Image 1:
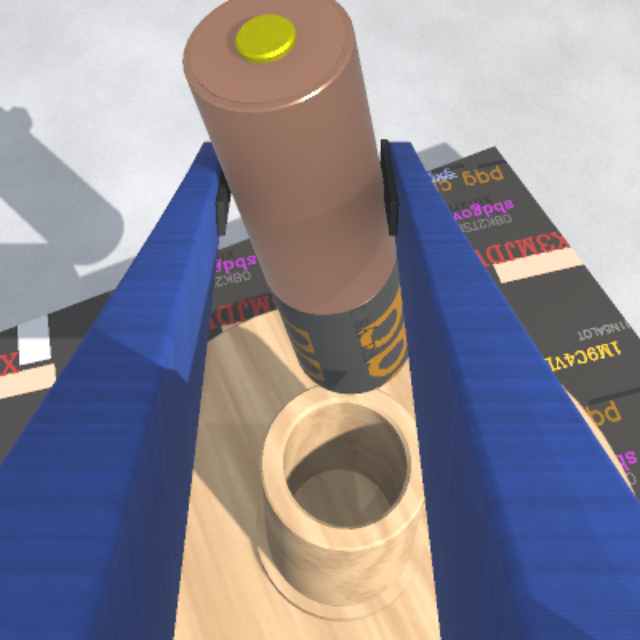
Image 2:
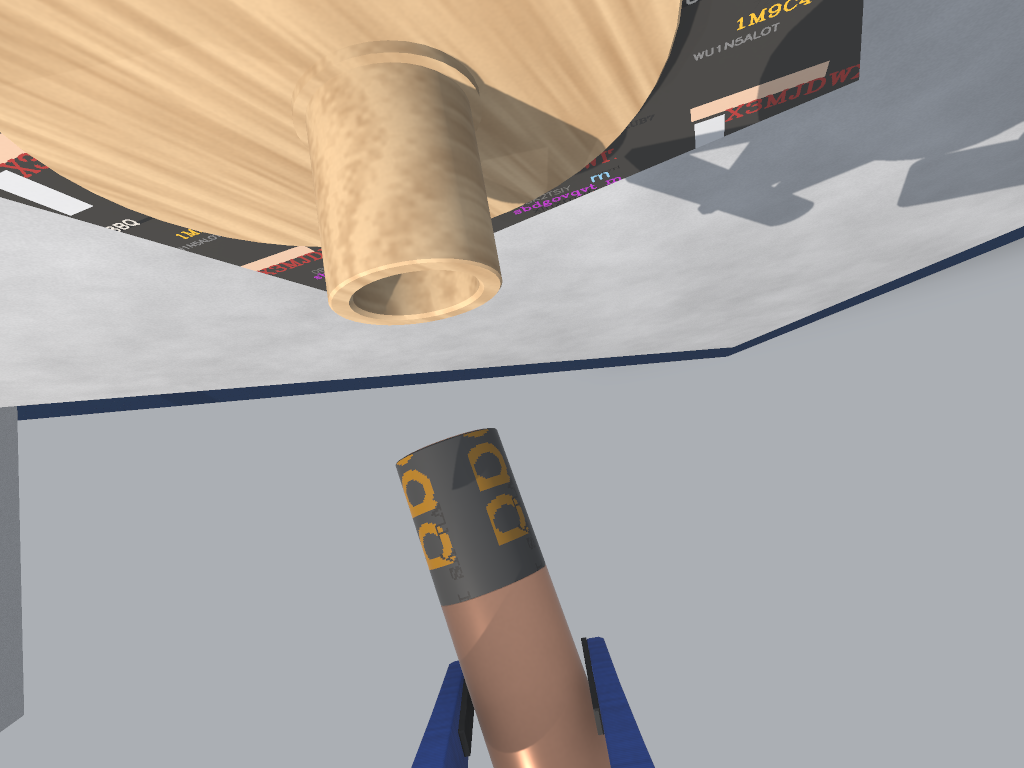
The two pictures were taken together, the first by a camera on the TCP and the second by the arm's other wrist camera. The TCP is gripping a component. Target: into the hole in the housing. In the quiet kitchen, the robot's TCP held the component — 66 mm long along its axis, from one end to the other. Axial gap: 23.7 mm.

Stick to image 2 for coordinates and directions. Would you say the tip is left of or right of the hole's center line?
right

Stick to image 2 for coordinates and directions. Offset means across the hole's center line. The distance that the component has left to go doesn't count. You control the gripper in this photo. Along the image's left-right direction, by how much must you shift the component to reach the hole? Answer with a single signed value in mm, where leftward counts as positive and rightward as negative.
+0.8 mm

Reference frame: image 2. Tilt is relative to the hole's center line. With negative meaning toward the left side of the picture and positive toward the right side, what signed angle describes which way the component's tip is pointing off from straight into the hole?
-10°

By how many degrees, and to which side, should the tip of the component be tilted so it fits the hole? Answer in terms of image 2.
10° to the right

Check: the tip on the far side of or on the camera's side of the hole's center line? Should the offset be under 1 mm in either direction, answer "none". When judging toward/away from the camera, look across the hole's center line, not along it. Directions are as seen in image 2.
far side

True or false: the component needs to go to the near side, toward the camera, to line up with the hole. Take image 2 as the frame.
True

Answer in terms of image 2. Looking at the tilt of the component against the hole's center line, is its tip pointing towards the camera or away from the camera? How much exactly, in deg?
away, 2°

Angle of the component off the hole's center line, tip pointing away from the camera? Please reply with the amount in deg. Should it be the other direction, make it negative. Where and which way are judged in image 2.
2
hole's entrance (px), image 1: x=345, y=460
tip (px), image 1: x=353, y=338
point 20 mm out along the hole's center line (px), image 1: x=348, y=408
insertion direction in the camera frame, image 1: [0.00, 0.66, 0.75]
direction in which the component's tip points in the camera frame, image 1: [0.17, 0.66, 0.74]
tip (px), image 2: x=446, y=445
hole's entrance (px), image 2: x=418, y=297
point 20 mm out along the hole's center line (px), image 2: x=436, y=416
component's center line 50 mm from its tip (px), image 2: x=549, y=746
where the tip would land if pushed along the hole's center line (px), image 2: x=425, y=315
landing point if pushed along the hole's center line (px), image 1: x=348, y=404

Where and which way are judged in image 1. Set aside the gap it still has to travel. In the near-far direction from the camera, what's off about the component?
It's too far from the camera.

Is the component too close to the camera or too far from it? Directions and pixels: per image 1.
Too far
